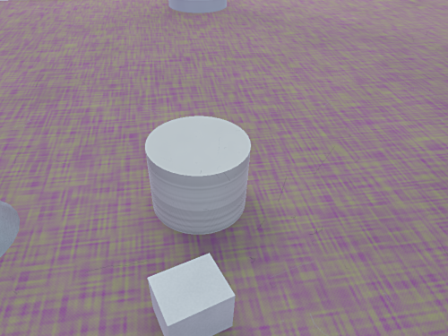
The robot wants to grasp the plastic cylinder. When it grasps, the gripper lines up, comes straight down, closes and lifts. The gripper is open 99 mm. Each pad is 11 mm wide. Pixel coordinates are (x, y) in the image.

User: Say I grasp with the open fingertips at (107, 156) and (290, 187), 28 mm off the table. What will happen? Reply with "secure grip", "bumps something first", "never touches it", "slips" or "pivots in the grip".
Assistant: secure grip
